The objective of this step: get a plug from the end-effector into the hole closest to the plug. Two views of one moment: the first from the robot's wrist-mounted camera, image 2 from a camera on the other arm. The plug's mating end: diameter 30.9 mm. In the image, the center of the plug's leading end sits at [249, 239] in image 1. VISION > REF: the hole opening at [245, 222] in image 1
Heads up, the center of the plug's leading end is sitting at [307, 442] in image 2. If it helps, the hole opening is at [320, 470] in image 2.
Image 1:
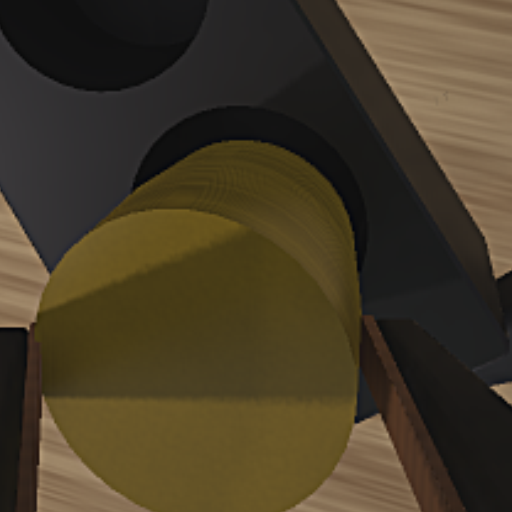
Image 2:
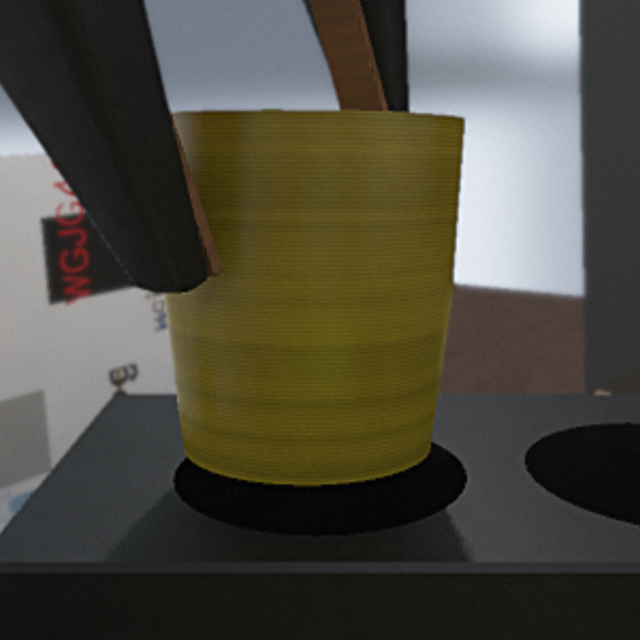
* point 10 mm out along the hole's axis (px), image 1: [234, 250]
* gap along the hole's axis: 3.3 mm
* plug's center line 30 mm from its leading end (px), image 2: [309, 164]
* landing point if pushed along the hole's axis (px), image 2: [307, 471]
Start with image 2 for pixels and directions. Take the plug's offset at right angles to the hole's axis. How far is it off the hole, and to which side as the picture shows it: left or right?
1.4 mm to the left
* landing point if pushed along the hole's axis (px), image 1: [252, 230]
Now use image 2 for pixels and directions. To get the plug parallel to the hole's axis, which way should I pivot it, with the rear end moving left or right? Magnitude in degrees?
left, 1°
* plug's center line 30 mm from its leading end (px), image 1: [198, 346]
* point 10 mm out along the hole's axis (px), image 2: [320, 381]
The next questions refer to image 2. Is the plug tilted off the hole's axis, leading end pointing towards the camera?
yes
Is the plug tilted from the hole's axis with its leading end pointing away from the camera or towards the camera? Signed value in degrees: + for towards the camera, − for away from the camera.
3
